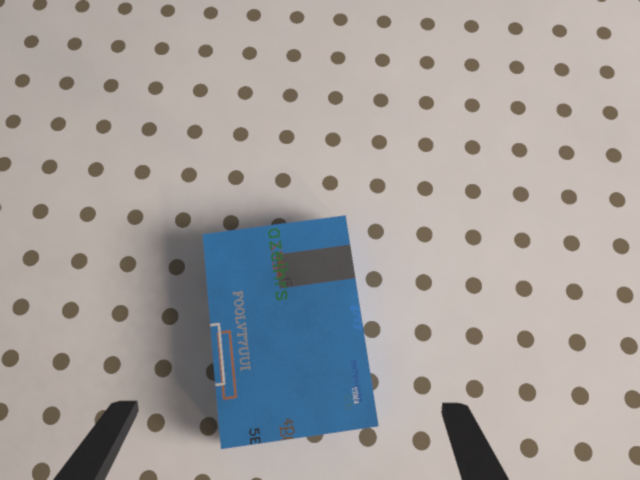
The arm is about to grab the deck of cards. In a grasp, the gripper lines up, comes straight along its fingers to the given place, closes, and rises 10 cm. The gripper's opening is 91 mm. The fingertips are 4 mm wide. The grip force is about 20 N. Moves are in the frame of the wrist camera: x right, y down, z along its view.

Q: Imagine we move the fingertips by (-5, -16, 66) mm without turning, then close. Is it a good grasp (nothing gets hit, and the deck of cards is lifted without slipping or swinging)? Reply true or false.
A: true

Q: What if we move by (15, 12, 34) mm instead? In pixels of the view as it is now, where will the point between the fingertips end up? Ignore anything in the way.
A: (337, 409)
